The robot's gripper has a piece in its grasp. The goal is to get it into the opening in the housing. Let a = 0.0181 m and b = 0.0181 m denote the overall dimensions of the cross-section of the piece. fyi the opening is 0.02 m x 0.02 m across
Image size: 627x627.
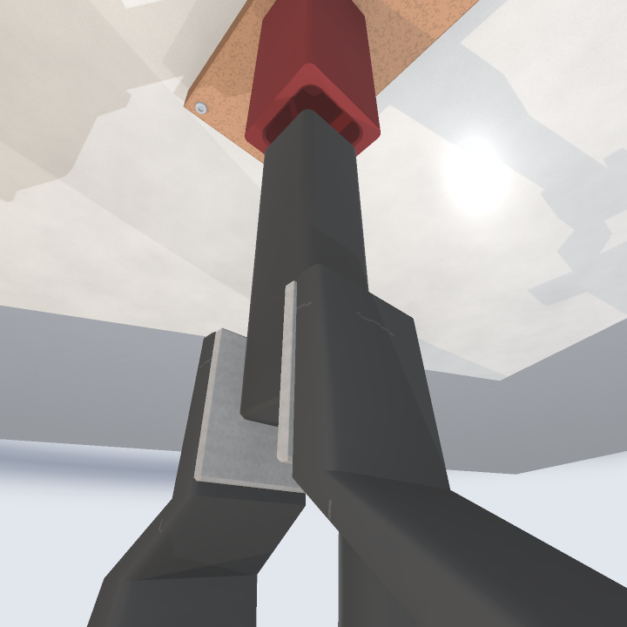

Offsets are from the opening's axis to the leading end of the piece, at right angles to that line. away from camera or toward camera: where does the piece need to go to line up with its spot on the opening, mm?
toward camera, 0.7 mm

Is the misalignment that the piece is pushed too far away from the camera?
Yes
